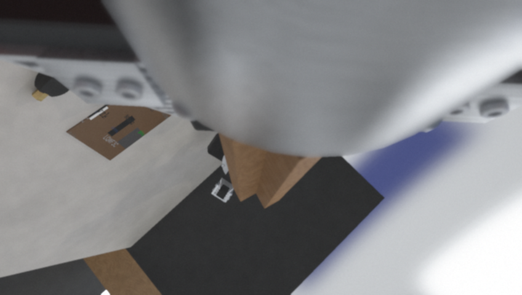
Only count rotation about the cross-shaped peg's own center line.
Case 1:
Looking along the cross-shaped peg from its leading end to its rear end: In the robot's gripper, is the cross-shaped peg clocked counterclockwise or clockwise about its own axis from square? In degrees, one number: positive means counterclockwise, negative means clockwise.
-31
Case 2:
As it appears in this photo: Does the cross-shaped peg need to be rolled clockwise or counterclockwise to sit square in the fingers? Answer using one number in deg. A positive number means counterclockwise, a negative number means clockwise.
-31
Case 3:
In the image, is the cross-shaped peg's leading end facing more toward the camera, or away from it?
away
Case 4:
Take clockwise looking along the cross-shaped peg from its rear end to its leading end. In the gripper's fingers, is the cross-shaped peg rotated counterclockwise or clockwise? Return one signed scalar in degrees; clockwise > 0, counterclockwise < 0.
-31
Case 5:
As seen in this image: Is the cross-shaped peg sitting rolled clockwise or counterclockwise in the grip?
counterclockwise
